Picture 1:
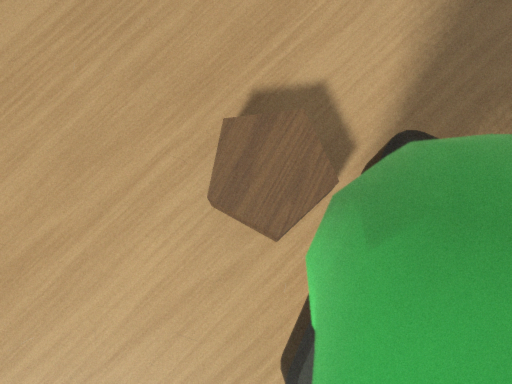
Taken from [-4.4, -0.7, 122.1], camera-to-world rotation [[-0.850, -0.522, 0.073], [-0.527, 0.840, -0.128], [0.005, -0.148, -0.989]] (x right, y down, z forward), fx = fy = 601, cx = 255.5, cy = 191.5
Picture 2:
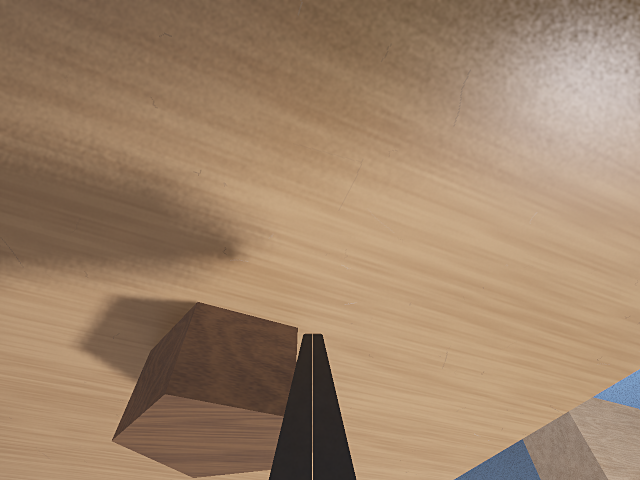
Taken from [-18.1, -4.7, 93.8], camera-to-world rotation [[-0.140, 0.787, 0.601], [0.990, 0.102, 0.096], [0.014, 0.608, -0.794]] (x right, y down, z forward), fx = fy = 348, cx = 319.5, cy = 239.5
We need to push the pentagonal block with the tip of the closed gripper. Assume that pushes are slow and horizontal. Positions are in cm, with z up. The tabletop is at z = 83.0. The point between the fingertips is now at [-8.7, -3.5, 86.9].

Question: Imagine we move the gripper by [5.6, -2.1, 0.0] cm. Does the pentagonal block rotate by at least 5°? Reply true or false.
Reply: true

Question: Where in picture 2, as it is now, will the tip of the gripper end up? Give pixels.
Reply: [245, 419]

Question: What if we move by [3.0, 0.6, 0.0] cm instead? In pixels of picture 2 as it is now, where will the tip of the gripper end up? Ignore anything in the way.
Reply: [318, 390]

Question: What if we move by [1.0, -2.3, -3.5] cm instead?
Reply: [254, 280]

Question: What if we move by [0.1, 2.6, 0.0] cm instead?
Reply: [391, 348]
